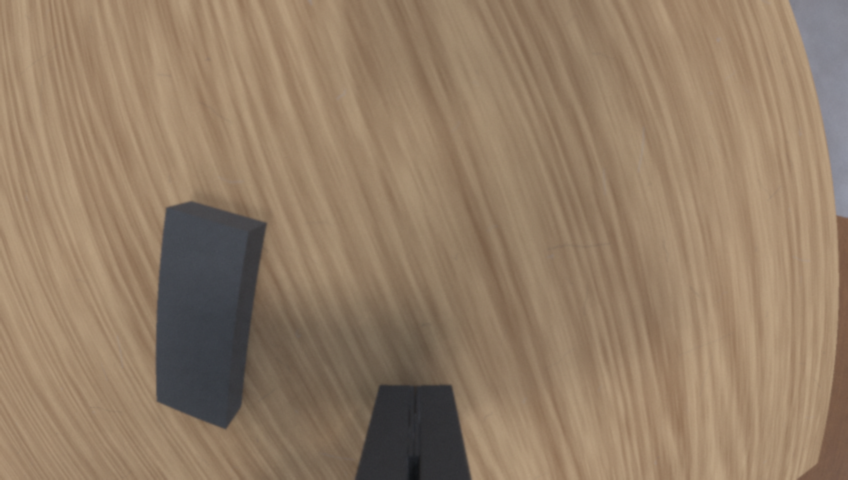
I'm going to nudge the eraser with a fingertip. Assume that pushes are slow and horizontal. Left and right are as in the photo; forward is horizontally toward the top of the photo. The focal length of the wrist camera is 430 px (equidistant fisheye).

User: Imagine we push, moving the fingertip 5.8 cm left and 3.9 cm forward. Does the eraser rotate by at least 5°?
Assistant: Yes

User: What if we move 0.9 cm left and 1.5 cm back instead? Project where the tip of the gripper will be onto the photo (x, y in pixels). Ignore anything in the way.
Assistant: (385, 457)

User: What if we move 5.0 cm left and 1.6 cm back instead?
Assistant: (257, 448)
